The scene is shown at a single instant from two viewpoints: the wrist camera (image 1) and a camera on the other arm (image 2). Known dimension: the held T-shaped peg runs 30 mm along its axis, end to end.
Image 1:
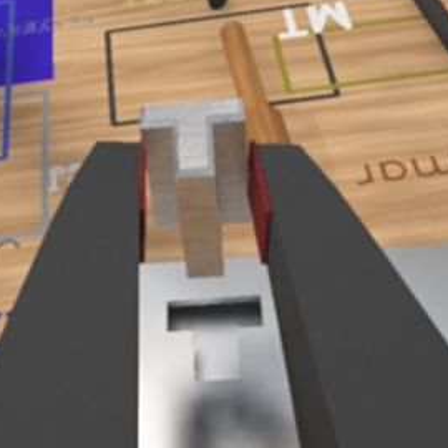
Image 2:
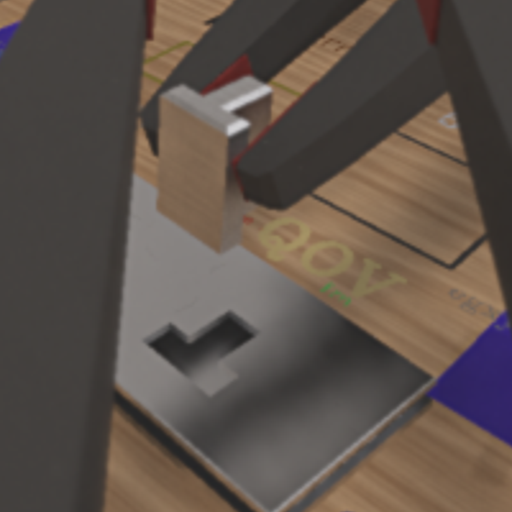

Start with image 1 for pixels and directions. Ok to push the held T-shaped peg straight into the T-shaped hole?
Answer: Yes. It's lined up and straight, so slide it straight in.
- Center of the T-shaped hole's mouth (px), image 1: (215, 337)
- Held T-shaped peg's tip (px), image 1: (204, 242)
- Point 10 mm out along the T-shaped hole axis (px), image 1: (212, 310)
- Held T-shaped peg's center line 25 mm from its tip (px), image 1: (194, 153)
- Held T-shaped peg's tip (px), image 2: (220, 217)
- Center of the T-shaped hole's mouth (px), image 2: (211, 343)
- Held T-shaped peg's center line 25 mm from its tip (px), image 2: (226, 115)
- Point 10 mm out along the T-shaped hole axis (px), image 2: (213, 307)
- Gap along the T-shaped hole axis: 33 mm
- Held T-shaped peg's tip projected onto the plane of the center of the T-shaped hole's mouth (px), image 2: (212, 342)
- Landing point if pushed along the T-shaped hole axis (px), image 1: (215, 339)
